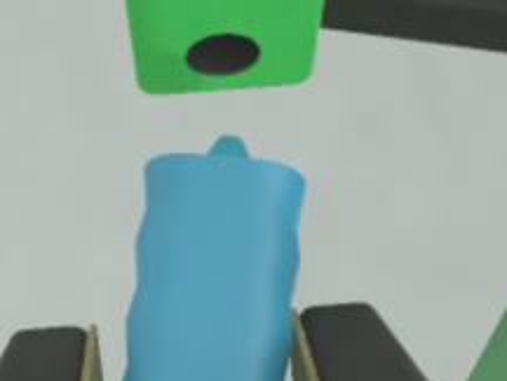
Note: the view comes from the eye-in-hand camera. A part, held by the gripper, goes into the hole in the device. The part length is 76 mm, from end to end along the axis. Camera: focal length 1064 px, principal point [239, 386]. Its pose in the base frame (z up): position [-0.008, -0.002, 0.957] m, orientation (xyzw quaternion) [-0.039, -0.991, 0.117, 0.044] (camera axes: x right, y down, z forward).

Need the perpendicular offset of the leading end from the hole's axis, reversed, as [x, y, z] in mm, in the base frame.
[-0.1, 0.0, 0.0]

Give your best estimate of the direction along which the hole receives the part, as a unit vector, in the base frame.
[0.00, -1.00, -0.03]

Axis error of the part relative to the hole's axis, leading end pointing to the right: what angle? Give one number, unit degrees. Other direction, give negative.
10

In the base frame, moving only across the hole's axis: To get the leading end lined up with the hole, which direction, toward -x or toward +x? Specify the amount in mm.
0.1 mm -x

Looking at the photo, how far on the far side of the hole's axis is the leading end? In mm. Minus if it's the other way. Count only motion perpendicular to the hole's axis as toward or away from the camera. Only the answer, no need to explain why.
0.0

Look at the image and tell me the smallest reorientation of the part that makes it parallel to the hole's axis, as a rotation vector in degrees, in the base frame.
[1, 0, 10]

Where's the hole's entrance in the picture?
[223, 55]

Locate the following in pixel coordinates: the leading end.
[230, 141]

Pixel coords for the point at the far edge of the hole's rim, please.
[224, 74]

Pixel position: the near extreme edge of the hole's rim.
[221, 35]

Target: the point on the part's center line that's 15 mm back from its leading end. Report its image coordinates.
[218, 263]

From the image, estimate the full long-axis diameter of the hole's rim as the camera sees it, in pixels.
70

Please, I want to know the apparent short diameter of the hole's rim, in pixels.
39

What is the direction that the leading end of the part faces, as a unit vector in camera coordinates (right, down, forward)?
[0.09, -0.96, 0.26]

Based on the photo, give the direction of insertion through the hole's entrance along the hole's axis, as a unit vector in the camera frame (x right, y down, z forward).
[-0.09, -0.96, 0.26]

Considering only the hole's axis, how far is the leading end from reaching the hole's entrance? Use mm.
11.1 mm

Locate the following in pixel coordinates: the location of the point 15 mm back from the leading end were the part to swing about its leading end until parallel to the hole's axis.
[242, 263]

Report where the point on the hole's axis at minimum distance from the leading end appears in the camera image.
[231, 141]

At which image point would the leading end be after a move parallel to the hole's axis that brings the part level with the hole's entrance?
[221, 55]
